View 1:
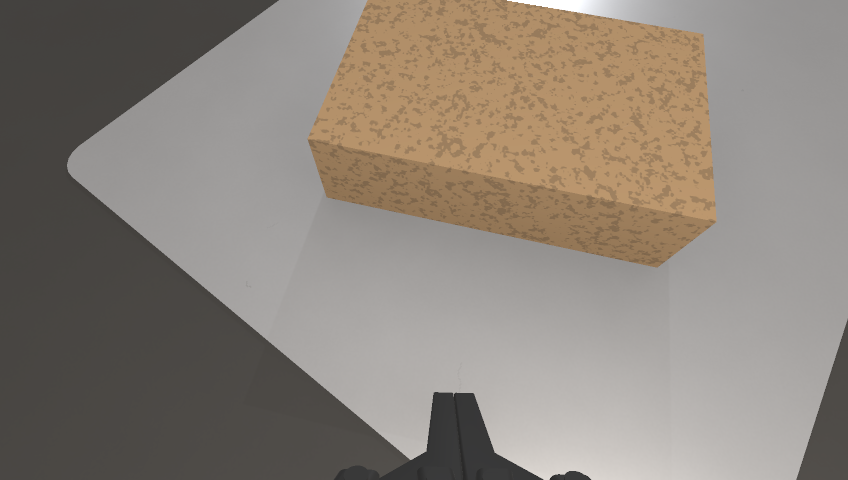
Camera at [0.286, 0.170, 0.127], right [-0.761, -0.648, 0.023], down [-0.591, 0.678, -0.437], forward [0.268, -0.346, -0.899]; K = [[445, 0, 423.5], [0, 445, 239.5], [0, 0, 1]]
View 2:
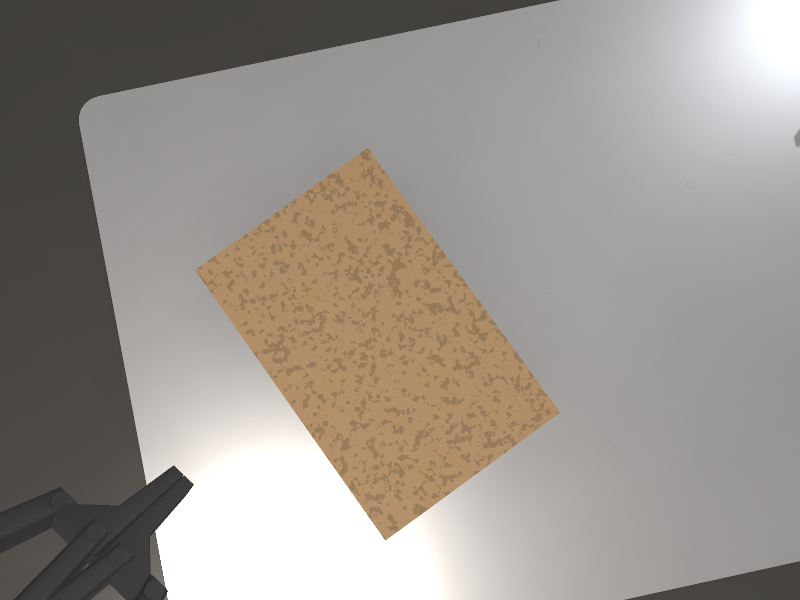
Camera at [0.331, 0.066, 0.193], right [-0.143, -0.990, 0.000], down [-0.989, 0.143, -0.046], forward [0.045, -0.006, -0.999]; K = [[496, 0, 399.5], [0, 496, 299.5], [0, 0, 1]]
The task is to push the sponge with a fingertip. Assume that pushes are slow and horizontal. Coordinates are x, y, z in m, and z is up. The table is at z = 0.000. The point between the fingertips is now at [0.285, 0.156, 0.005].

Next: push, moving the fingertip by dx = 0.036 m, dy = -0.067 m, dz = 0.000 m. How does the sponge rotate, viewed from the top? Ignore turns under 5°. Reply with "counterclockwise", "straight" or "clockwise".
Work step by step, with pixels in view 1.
The push goes from [452, 413] to [494, 172].
In view 1, it goes mostly up.
The center of mass is at [511, 117]. Projected to the push's height, it's at [505, 137].
The push's line passes through the center of mass.
Pushing up, through the center of mass, slides it with almost no turn.
Answer: straight
